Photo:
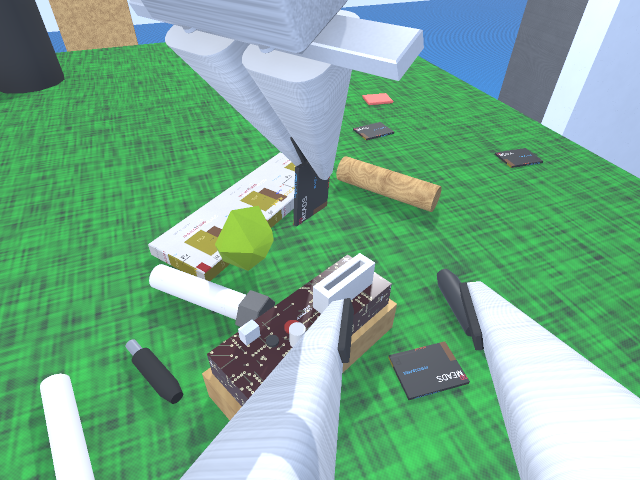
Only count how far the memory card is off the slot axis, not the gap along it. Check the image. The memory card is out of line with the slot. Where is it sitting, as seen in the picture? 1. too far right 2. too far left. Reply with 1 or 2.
2
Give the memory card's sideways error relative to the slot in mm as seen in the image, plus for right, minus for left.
-17.2 mm
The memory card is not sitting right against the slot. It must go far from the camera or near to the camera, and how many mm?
Near to the camera, by 32.1 mm.
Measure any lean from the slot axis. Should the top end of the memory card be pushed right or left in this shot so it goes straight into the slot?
Left.
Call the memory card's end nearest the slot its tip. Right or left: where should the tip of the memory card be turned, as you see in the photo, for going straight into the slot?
right
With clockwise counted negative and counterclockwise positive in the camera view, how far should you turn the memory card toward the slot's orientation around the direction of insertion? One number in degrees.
-6°
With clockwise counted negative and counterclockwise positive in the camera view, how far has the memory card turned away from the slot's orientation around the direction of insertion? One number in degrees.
+6°
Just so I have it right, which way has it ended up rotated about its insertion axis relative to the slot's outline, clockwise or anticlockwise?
Anticlockwise
